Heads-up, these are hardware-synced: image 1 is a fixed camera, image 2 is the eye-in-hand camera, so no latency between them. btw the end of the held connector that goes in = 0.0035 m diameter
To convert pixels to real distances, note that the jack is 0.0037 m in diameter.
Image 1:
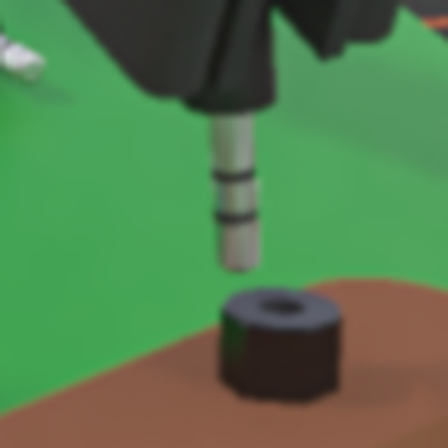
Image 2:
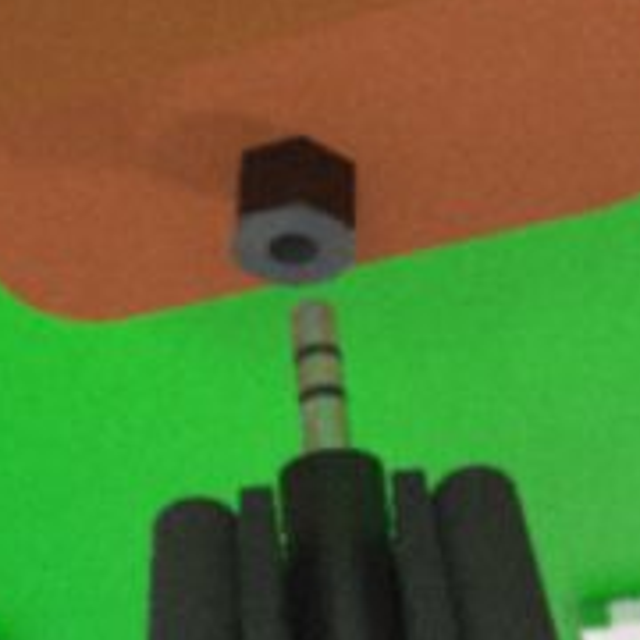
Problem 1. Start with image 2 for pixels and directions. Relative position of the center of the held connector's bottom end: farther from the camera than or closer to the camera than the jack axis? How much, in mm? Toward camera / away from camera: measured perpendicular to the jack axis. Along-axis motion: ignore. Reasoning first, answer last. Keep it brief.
Image 2: tip at (312, 308), jack at (293, 249)
Image 1: tip at (238, 267), jack at (281, 307)
Let g be the gap along the axis, d the offset away from image 2's camera, and s the offset to the right in image 2
s ≈ 1.5 mm
In image 2 it looks 4.2 mm out along the axis: 0.79 g + 0.61 d - 0.01 s = 4.2
In image 1 it looks -3.5 mm across the axis (right is positive): -0.53 d - 0.85 s = -3.5
Solving: g = 2.1 mm, d = 4.2 mm
Answer: Farther, 4.2 mm
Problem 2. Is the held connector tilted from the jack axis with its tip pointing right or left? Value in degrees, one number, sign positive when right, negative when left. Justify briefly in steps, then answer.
Tip at (312, 308)
20 mm back along its center line: (339, 551)
If it were straight, that would be at (306, 551)
The difference has a component of 32.7 px right
At about 14.75 px/mm, that's 32.7 / 14.75 = 2.2 mm
Its rear end leans asin(2.2 / 20) = 6° that way, so its tip points left
Answer: -6
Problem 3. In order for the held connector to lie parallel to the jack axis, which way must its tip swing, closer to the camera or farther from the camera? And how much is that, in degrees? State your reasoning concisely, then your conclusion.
If it were straight, the held connector would be seen about 55° from end-on
It's seen about 55° from end-on
Its rear end leans 55 - 55 = 0°
Answer: 0°
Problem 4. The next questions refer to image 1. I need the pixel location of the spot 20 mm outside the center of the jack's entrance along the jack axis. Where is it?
(294, 62)
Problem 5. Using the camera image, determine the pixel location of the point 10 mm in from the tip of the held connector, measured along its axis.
(231, 148)
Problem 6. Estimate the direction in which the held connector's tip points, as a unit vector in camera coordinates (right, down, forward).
[0.10, 0.95, 0.29]
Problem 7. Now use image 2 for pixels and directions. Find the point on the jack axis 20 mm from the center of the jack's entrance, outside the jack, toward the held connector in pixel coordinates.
(285, 494)
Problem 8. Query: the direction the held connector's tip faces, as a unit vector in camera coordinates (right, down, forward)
[-0.11, -0.89, 0.44]
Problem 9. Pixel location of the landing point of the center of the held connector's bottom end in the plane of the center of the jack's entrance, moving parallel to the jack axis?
(312, 284)
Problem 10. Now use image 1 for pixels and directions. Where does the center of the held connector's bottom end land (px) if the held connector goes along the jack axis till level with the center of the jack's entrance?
(237, 292)
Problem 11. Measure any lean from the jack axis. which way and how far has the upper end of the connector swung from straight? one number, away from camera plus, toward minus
-3°
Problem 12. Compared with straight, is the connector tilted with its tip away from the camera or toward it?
It's tilted with its tip away from the camera.
